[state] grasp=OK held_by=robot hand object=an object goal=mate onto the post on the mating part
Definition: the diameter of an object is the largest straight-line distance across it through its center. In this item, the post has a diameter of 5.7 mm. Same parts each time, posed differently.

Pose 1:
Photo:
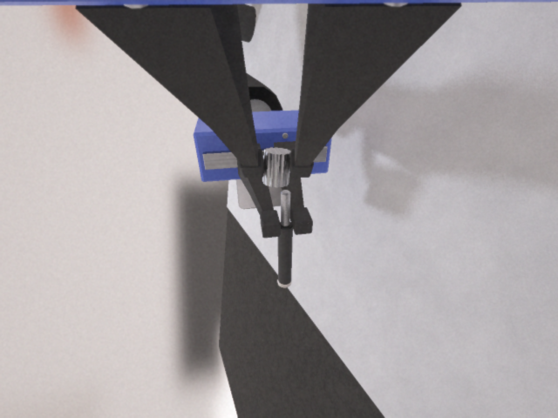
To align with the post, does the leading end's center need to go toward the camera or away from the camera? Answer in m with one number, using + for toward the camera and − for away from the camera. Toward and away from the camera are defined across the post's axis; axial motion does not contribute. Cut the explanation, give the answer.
-0.003
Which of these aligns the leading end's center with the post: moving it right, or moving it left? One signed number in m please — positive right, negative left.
+0.005
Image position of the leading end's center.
[275, 182]
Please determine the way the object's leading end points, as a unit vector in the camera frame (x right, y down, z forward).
[-0.06, 0.90, 0.44]

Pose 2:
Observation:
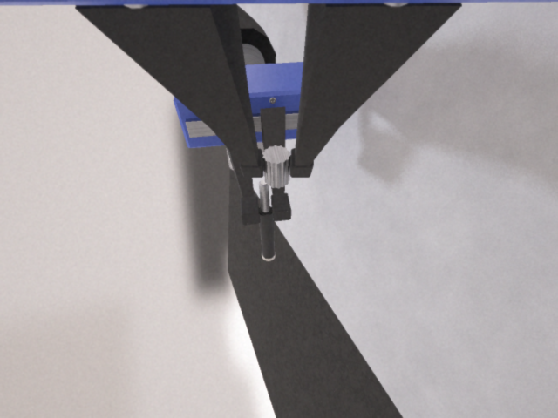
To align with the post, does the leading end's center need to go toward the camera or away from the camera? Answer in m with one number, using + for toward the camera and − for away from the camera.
-0.002
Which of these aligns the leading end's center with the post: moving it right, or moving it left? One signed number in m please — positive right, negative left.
-0.008
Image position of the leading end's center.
[277, 179]
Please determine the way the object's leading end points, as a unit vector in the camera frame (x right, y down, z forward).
[0.02, 0.63, 0.77]

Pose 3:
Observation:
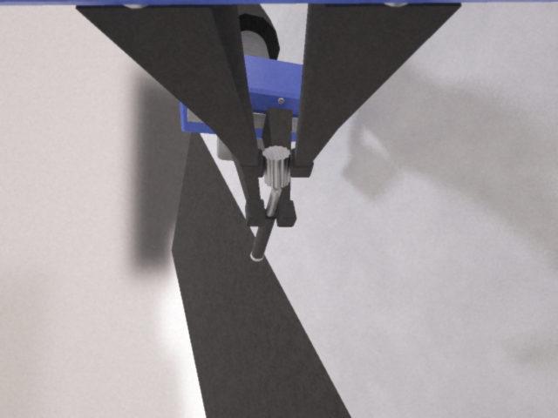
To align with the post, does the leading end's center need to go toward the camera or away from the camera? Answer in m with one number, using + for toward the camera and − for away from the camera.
0.000
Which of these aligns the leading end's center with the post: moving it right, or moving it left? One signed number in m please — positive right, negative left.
+0.001
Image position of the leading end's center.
[276, 180]
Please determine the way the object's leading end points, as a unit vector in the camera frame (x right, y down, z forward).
[0.01, 0.73, 0.68]

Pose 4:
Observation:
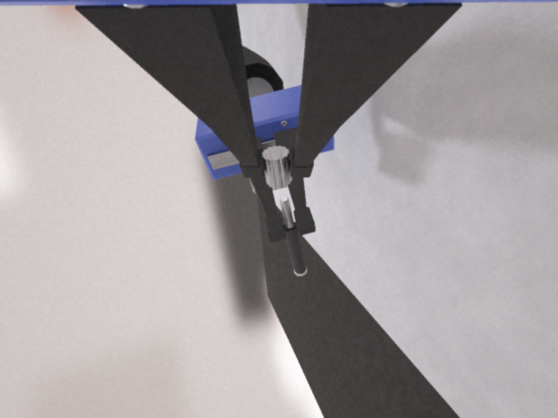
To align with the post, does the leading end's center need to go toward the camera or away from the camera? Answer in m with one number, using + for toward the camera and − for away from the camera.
-0.002
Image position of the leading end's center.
[279, 180]
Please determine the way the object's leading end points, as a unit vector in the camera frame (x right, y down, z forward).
[0.12, 0.73, 0.67]

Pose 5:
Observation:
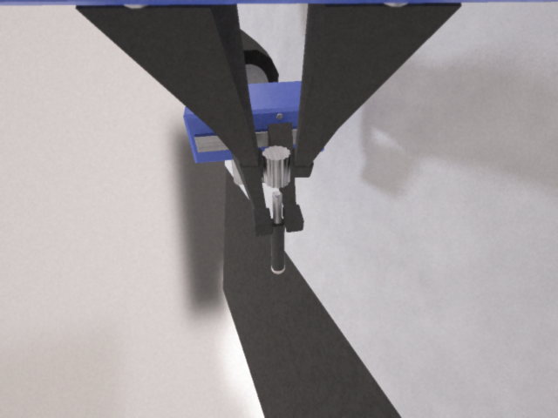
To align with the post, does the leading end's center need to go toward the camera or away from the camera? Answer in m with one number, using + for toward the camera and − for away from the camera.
0.000
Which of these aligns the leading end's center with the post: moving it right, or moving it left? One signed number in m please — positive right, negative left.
0.000
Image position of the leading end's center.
[276, 180]
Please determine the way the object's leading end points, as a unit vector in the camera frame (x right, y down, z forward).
[0.01, 0.73, 0.68]
